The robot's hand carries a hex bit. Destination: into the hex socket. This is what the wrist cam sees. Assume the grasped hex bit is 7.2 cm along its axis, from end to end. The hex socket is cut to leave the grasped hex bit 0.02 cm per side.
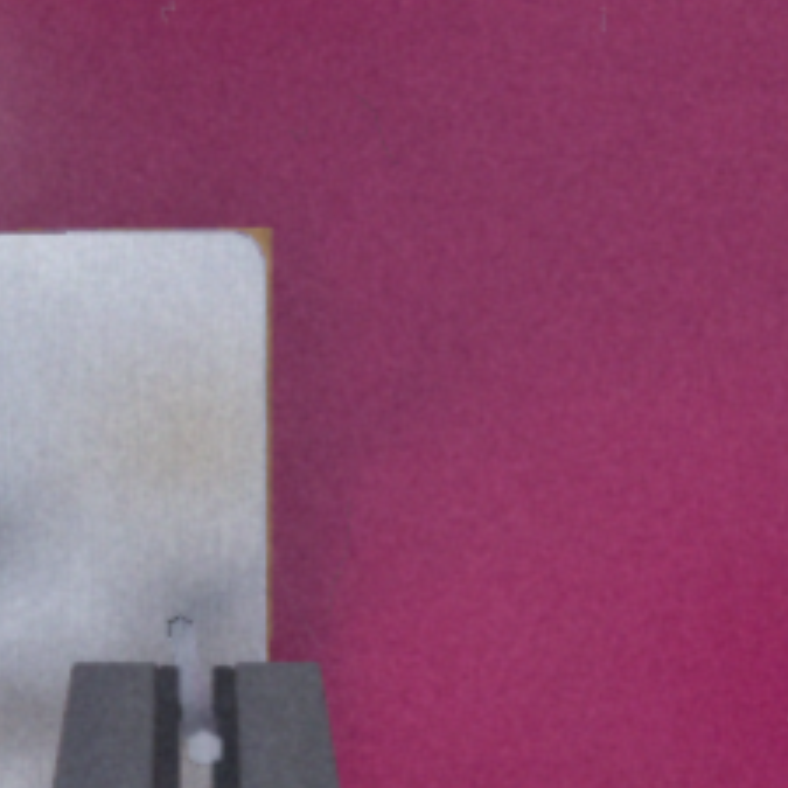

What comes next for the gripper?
Tilt the hex bit's rear end 2.2 degrees to the left, pivoting on its tip. Then push it straight in.

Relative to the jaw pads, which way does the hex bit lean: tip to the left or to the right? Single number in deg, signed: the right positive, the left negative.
-2.2
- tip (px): [180, 629]
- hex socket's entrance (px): [179, 630]
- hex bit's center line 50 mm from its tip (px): [193, 700]
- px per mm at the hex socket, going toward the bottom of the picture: 7.1

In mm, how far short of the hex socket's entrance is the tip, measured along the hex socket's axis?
Unclear from nearly end-on: roughly 0 to 7 mm. A side view would settle it.
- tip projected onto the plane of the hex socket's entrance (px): [180, 629]
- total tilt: 2.2 degrees
